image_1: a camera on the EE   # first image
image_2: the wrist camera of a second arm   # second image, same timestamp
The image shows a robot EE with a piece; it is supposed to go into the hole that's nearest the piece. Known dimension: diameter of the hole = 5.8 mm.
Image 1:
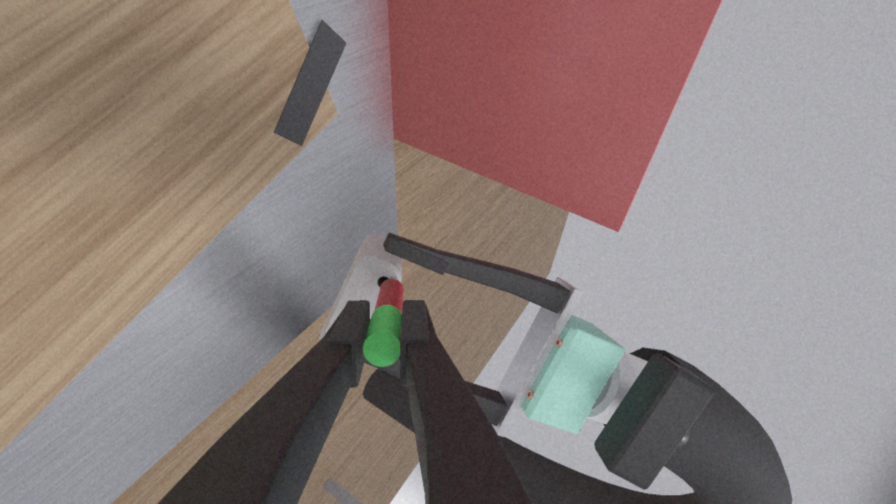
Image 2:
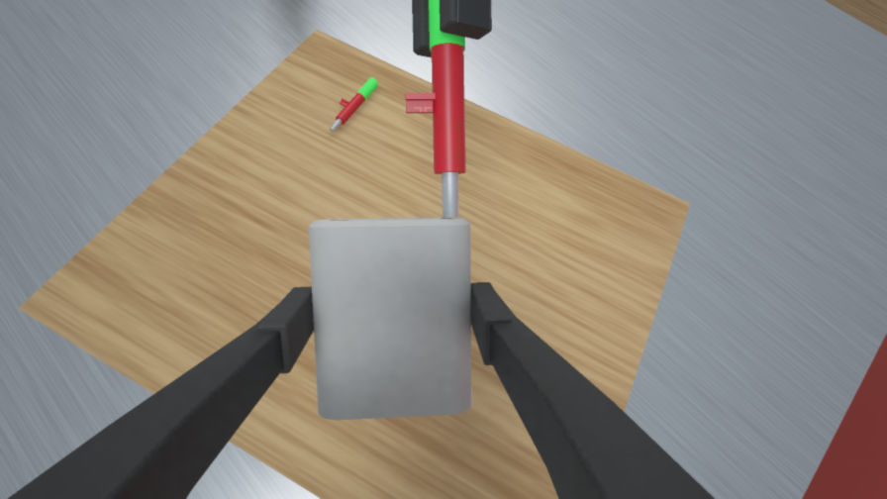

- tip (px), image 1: (393, 281)
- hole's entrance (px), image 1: (383, 282)
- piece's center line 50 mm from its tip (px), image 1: (386, 320)
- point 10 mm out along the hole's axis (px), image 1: (382, 288)
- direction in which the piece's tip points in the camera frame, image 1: [-0.09, -0.21, 0.97]
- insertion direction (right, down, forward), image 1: [-0.12, -0.21, 0.97]
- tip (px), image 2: (450, 217)
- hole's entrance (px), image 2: (442, 218)
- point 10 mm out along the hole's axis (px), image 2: (442, 186)
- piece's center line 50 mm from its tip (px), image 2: (447, 48)
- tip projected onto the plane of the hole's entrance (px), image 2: (450, 218)
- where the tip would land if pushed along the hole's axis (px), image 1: (393, 281)

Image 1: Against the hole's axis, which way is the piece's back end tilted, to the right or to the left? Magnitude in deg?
left, 1.4°

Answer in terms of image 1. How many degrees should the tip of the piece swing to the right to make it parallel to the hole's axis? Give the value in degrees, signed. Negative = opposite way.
-1.4

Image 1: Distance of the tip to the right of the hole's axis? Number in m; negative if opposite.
0.004

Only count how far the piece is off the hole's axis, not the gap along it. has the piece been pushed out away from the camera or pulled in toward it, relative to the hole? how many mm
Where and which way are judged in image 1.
pulled in toward the camera, 1 mm
